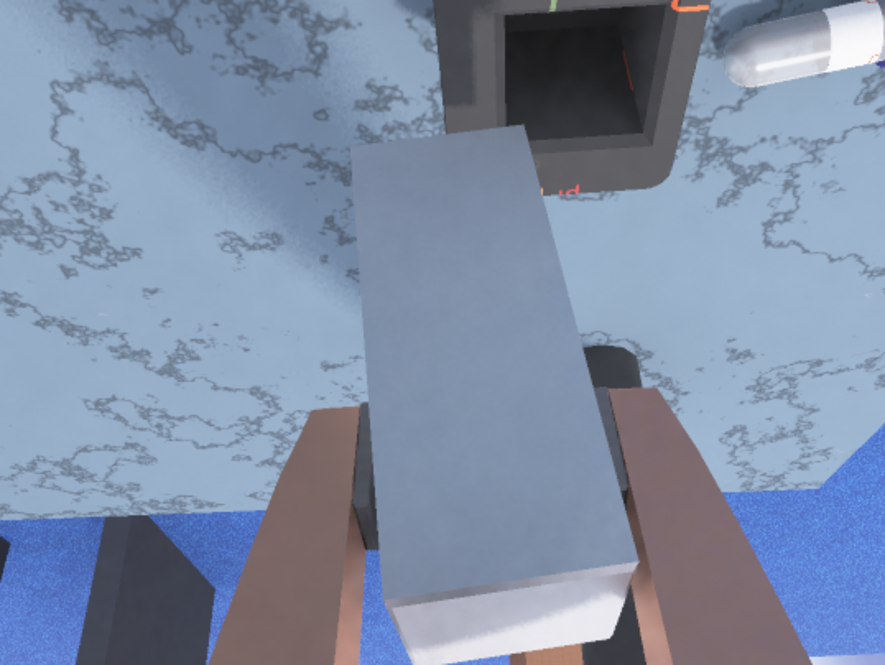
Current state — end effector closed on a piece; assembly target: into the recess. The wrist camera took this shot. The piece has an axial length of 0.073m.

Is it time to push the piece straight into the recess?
Not yet. Swing the piece's rear end 5° to the left and 2° away from the viewer, pivoting on its tip. Shift the piece 27 mm to the right and 8 mm away from the viewer. Then guide it straight in.
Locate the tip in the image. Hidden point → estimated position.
[443, 198]
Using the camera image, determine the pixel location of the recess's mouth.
[580, 85]
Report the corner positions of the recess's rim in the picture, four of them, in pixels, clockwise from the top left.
[505, 21], [668, 10], [644, 139], [506, 148]
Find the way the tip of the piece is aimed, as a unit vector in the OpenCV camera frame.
[-0.14, -0.83, 0.54]
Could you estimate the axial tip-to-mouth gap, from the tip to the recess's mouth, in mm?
34
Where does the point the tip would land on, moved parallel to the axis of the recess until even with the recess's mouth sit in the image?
[438, 69]
